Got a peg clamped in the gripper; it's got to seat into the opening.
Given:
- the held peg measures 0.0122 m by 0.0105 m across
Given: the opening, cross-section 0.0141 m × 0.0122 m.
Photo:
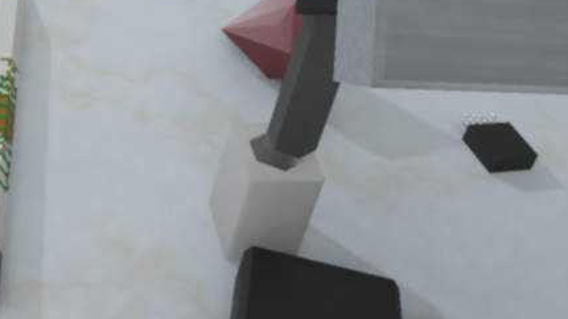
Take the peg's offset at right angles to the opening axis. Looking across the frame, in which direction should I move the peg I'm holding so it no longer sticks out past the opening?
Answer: To the left.
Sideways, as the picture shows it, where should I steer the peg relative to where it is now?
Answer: Further left
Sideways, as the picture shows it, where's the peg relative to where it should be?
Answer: Too far right
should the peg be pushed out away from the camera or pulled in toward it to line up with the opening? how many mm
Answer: pushed out away from the camera, 4.8 mm
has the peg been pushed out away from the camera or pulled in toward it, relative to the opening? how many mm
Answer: pulled in toward the camera, 4.8 mm
